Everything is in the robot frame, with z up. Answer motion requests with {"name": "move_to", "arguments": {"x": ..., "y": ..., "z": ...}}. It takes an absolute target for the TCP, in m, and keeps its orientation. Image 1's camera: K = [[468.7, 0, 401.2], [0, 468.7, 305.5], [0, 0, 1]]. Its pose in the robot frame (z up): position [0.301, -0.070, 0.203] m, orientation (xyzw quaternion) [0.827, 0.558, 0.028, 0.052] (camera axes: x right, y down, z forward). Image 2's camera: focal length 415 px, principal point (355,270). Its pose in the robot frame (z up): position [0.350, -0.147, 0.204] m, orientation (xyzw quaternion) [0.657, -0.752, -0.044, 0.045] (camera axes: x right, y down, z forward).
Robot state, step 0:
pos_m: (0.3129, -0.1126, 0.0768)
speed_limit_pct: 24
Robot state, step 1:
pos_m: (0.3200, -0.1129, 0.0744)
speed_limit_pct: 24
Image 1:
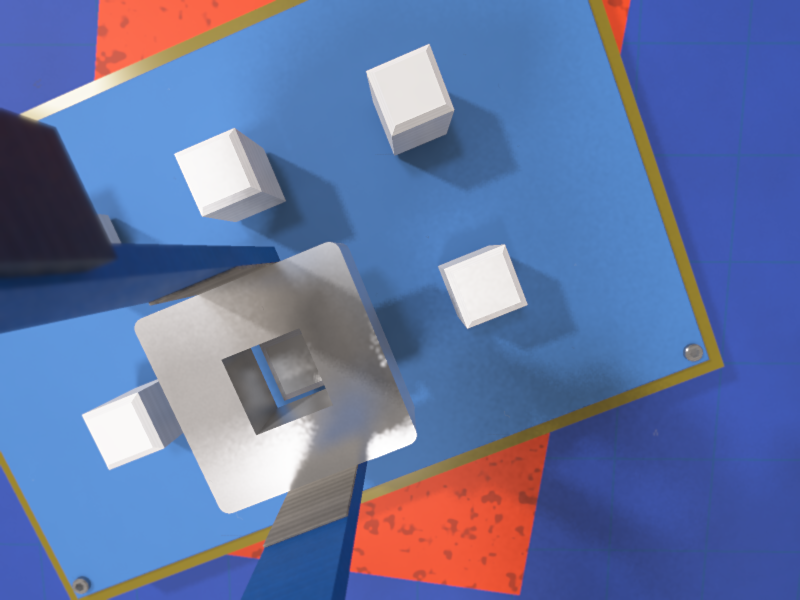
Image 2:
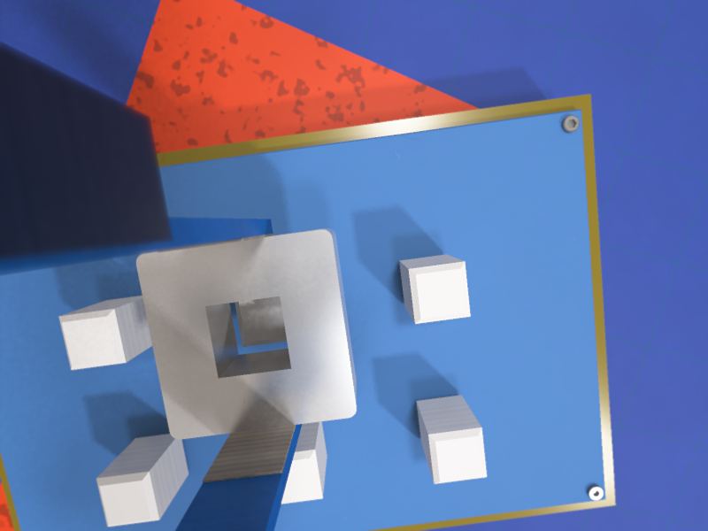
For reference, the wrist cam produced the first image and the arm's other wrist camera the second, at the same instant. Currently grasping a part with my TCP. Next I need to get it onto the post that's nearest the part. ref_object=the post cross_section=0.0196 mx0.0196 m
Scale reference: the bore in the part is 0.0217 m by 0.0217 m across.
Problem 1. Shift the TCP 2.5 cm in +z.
{"name": "move_to", "arguments": {"x": 0.3200, "y": -0.1129, "z": 0.0994}}

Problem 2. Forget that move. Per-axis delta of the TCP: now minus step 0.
(0.0071, -0.0003, -0.0024)
